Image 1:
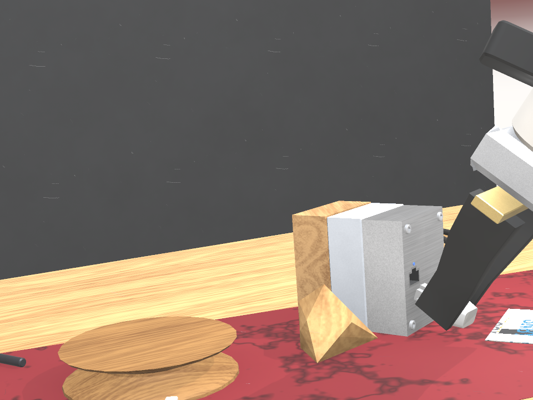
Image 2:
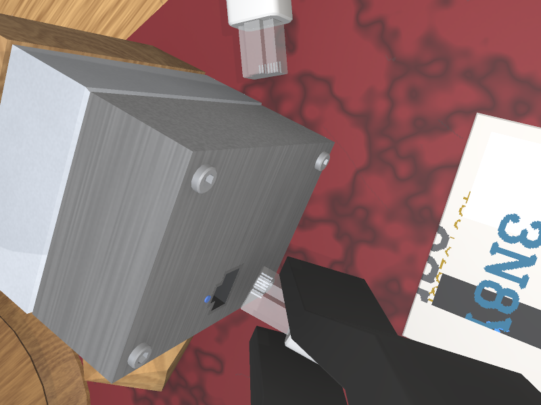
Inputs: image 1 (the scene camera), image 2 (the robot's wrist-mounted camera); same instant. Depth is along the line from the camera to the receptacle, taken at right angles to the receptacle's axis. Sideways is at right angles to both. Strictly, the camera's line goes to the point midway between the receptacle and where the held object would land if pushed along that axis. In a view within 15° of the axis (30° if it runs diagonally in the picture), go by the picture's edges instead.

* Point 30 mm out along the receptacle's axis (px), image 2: (321, 355)
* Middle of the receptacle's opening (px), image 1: (414, 277)
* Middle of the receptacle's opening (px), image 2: (225, 289)

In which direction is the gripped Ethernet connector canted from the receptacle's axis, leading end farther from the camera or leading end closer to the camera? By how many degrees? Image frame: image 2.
Closer, 19.6°

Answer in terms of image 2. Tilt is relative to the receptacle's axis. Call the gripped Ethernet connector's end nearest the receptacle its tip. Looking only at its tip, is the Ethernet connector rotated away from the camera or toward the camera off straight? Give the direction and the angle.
Toward the camera, 19.6°
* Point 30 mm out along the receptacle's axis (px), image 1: (461, 281)
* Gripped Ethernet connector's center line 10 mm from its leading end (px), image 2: (283, 304)
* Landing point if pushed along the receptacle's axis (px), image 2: (242, 280)

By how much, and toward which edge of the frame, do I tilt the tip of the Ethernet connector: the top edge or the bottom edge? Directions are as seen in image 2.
5.3° toward the top edge

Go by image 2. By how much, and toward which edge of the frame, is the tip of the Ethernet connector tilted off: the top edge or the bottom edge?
5.3° toward the bottom edge
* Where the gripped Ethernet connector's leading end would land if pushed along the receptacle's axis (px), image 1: (415, 291)

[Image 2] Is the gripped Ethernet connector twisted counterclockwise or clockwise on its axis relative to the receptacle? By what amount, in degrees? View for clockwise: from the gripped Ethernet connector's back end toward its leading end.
Counterclockwise, 1.0°

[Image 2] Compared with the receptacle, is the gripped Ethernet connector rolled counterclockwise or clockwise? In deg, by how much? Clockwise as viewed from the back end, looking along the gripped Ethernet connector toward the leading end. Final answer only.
Counterclockwise, 1.0°
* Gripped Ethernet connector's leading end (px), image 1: (420, 291)
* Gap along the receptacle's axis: 3.4 mm
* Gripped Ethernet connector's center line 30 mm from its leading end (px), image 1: (463, 314)

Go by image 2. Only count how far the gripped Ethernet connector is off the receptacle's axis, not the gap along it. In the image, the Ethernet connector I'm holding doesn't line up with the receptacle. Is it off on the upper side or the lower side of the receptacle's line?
upper
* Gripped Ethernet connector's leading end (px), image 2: (251, 287)

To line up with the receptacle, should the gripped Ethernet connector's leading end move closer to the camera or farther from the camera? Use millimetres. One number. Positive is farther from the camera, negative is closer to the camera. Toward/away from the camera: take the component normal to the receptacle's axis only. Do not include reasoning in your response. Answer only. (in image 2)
-7.1
